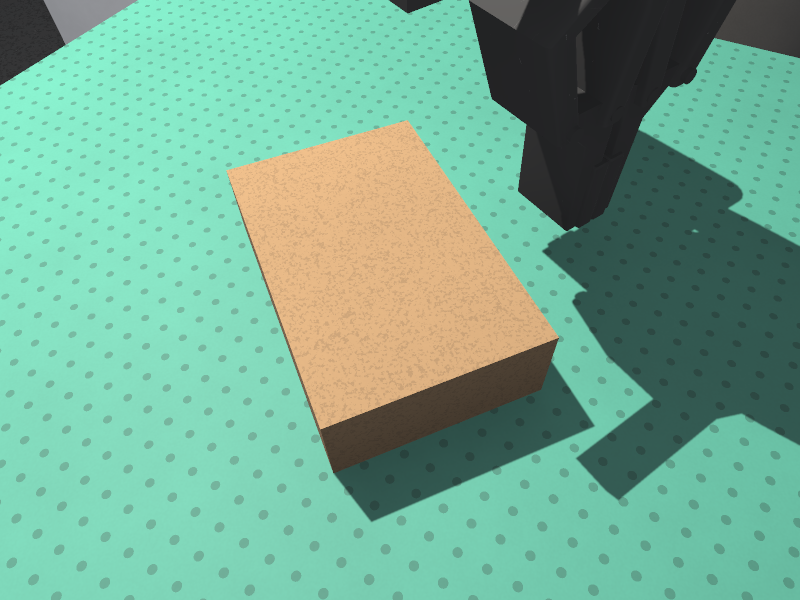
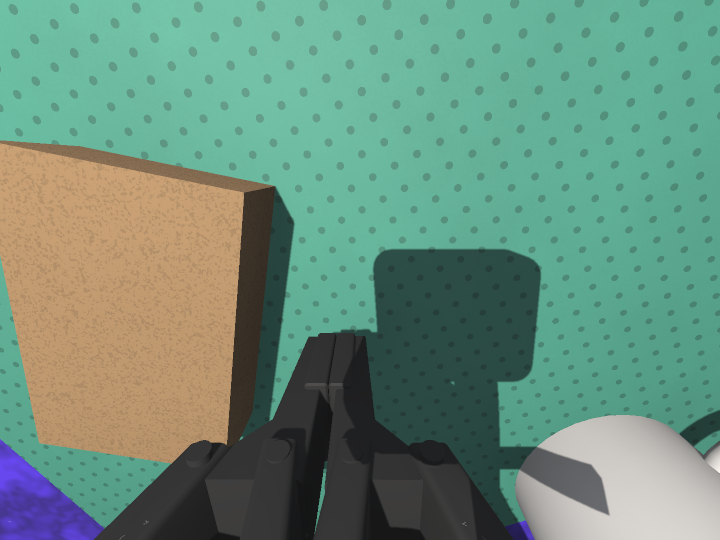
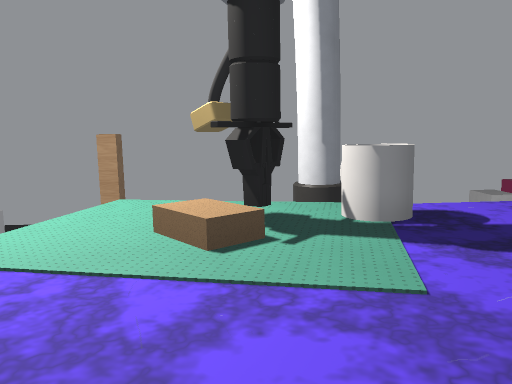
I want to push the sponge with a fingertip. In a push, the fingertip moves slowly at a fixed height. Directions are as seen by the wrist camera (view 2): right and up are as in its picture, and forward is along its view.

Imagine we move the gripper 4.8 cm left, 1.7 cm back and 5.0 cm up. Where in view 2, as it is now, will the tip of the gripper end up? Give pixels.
[169, 212]

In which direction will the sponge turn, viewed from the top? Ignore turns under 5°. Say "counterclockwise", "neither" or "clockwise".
counterclockwise
